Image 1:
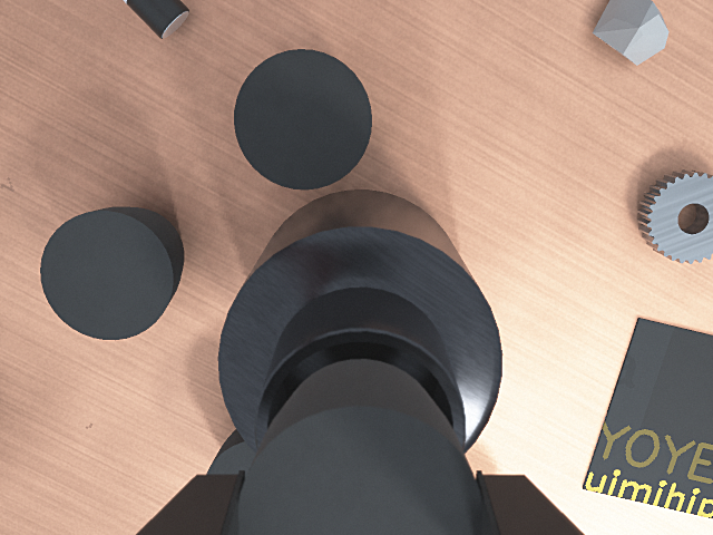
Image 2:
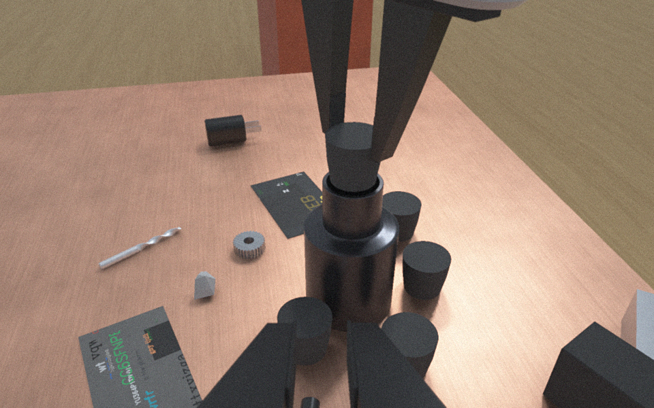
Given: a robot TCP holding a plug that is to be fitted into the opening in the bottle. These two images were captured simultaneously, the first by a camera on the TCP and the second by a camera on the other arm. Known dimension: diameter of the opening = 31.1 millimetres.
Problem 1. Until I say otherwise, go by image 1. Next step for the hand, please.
It's lined up and straight, so push it straight in.
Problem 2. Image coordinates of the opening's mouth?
[360, 431]
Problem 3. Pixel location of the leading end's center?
[360, 434]
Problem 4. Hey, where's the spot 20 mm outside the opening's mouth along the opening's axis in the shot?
[360, 487]
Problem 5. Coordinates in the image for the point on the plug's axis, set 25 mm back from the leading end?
[360, 509]
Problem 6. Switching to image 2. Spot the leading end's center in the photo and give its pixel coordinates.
[353, 178]
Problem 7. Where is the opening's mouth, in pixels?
[352, 181]
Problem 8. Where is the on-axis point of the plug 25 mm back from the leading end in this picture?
[354, 140]
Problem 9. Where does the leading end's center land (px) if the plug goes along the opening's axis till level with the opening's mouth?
[352, 181]
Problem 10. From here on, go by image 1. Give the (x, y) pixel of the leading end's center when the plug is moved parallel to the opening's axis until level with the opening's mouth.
[360, 431]
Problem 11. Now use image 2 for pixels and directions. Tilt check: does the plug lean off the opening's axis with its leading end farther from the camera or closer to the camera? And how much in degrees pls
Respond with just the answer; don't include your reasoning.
0 degrees
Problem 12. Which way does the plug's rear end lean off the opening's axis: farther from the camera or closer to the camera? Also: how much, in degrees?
0 degrees
